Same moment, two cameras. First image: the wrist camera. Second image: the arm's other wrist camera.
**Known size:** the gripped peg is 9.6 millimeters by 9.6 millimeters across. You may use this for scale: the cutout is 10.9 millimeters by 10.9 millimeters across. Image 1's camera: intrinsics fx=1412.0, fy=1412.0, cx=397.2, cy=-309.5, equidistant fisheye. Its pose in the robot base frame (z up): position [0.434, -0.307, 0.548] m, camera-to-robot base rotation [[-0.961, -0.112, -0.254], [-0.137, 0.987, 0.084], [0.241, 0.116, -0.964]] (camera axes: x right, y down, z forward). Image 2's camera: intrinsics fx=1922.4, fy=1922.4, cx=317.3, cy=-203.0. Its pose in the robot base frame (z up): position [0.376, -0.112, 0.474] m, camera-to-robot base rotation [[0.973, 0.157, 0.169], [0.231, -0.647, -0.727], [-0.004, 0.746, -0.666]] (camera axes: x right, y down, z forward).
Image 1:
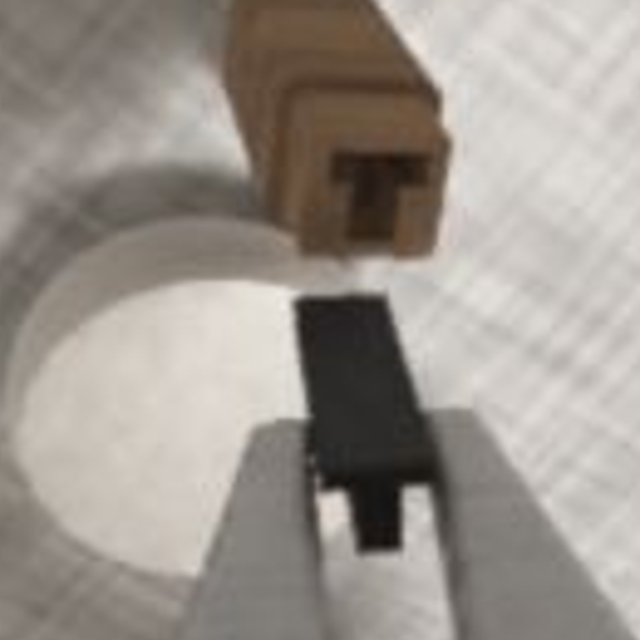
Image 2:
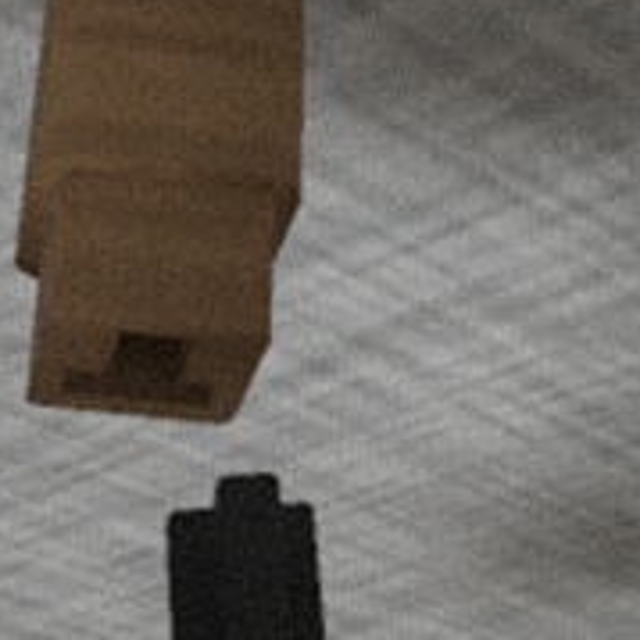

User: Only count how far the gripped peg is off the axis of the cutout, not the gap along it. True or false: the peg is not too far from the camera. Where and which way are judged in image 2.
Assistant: True
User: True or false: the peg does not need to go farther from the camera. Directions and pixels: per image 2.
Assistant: False
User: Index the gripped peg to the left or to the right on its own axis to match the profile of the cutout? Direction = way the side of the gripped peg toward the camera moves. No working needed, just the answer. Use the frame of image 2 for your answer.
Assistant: right
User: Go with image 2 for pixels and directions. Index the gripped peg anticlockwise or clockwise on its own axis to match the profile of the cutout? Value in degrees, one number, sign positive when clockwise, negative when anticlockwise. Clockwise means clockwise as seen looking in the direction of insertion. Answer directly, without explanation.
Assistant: 8
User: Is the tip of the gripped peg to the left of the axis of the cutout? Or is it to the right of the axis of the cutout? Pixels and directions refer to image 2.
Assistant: right
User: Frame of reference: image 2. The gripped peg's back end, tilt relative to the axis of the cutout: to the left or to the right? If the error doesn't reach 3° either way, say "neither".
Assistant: right
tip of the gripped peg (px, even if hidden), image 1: (339, 333)
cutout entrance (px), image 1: (376, 197)
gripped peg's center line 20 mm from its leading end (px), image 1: (361, 431)
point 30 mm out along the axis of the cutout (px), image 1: (452, 342)
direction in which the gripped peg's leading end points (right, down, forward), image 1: [-0.14, -0.02, 0.99]
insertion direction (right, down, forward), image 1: [-0.24, -0.12, 0.96]
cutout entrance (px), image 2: (145, 370)
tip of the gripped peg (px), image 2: (242, 493)
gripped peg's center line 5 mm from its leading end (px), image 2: (247, 575)
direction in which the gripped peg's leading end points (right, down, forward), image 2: [-0.09, -0.81, 0.58]
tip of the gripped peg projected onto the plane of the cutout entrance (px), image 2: (247, 316)
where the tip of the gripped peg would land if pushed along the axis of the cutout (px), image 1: (316, 275)
